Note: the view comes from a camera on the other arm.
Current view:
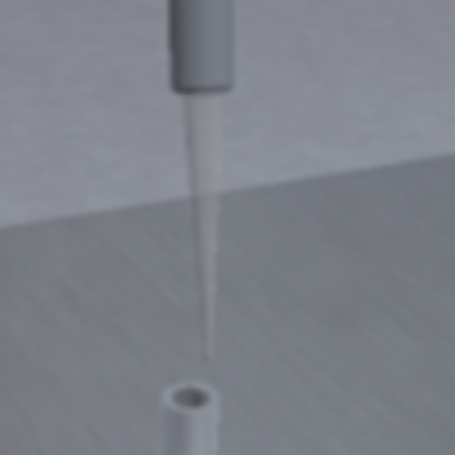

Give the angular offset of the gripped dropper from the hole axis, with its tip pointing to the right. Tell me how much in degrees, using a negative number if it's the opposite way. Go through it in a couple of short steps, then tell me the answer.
Tip at (207, 358)
50 mm back along its center line: (202, 82)
If it were straight, that would be at (222, 94)
The difference has a component of 21.0 px to the left
At about 5.75 px/mm, that's 21.0 / 5.75 = 3.7 mm
Its upper end leans asin(3.7 / 50) = 4° that way, so its tip points to the right
=> 4

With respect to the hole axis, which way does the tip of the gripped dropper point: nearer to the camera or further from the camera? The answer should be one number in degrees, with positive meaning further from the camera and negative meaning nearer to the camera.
-16

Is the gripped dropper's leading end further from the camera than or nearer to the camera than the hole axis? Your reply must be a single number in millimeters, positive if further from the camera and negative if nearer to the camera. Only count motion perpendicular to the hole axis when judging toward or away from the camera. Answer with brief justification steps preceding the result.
Tip at (207, 358), hole at (190, 397)
Gap along the axis ≈ 7.1 mm
Pushed straight in, it lands at (205, 389)
Its miss has a component of 8.7 px further from the camera
Scale that way ≈ 2.57 px/mm
Offset = 8.7 / 2.57 = 3.4 mm
=> 3.4

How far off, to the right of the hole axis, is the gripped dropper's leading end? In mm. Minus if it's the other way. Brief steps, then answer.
Tip at (207, 358), hole at (190, 397)
Gap along the axis ≈ 7.1 mm
Pushed straight in, it lands at (205, 389)
Its miss has a component of 14.5 px to the right
Scale that way ≈ 5.0 px/mm
Offset = 14.5 / 5.0 = 2.9 mm
=> 2.9

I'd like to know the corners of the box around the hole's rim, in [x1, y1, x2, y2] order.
[170, 387, 210, 408]

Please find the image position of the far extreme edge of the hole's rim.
(191, 387)

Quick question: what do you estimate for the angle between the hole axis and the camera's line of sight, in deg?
59

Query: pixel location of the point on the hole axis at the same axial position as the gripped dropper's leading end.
(192, 366)
